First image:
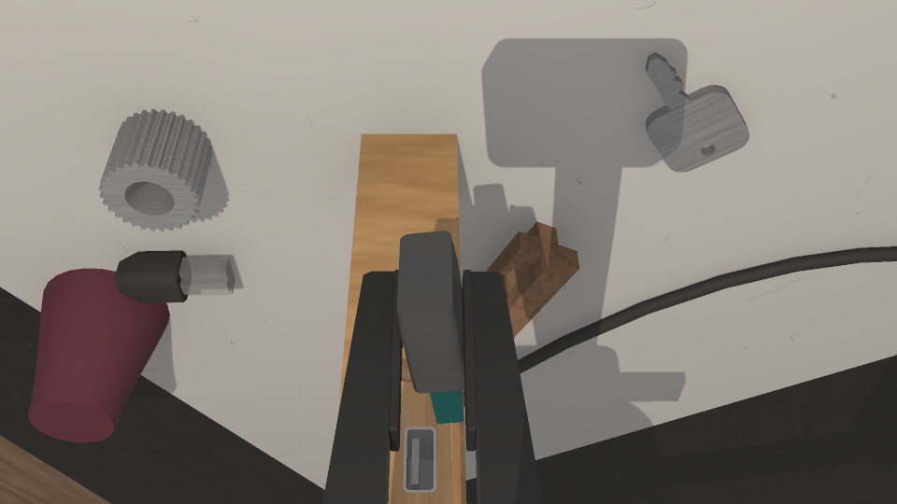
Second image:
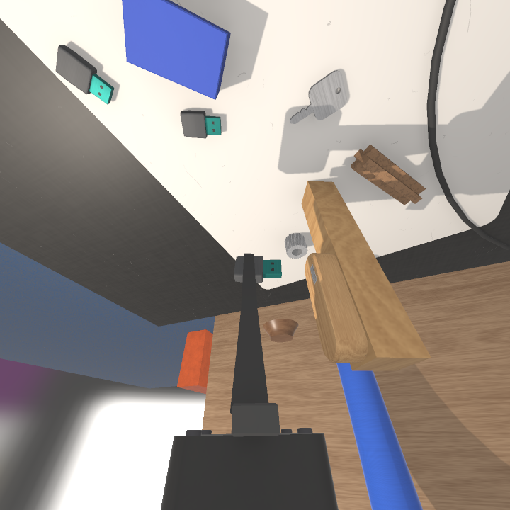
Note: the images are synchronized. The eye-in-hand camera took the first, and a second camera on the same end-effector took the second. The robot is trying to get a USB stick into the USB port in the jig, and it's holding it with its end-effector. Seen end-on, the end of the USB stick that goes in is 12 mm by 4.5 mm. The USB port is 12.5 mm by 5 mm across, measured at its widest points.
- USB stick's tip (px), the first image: (450,393)
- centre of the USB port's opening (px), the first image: (420,459)
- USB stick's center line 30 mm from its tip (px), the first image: (425,271)
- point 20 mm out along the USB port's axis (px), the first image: (418,402)
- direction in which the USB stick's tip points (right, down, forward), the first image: [0.12, 0.70, 0.70]
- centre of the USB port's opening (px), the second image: (313,274)
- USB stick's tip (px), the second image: (281,268)
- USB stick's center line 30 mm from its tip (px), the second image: (236,268)
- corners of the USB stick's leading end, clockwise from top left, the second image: (281,259), (281,274), (281,278), (280,263)
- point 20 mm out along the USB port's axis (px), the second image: (284,273)
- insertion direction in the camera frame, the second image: [1.00, 0.03, 0.05]
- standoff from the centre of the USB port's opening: 22.9 mm
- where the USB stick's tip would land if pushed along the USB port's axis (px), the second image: (315,269)
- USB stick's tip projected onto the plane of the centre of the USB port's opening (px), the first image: (448,459)
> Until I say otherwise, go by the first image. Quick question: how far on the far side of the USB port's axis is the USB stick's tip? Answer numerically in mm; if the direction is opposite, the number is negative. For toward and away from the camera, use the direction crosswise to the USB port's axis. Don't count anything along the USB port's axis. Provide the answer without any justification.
-0.1
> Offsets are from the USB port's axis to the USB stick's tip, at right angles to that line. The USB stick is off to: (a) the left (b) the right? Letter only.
b
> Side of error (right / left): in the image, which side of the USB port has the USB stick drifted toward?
Right
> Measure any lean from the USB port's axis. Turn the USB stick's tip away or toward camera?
away
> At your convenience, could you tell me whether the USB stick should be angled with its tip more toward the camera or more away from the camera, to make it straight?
Away
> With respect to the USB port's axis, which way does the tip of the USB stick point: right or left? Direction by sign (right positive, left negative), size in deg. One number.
8
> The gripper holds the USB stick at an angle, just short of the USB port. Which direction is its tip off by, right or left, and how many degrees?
Right, 8 degrees
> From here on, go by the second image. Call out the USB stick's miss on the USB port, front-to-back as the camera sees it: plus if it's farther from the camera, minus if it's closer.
-4.3 mm
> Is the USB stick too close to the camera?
Yes.
